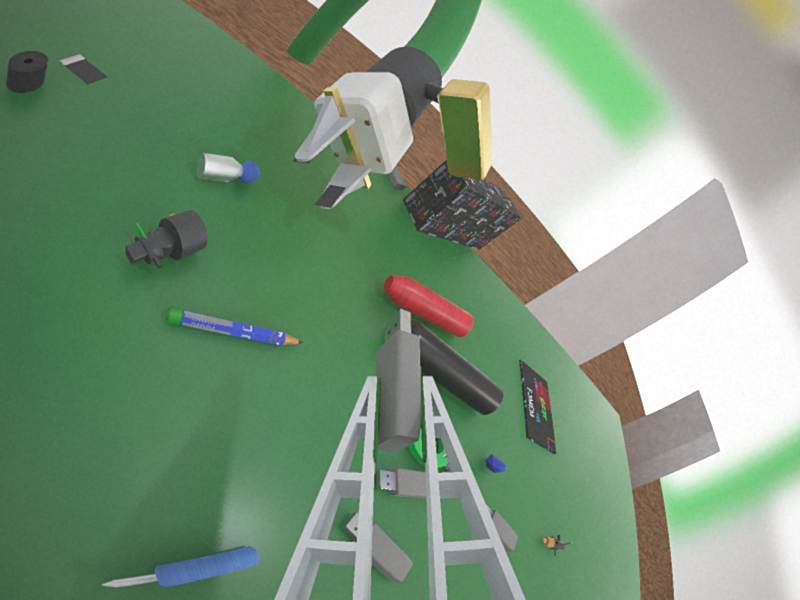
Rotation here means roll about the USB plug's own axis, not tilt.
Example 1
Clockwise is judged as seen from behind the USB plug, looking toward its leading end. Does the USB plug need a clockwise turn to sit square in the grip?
No
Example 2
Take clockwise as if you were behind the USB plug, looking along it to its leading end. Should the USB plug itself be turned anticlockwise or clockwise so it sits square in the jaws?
Anticlockwise
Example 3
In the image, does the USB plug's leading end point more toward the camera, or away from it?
Away
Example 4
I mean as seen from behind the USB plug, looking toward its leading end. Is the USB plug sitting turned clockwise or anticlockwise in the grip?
Clockwise
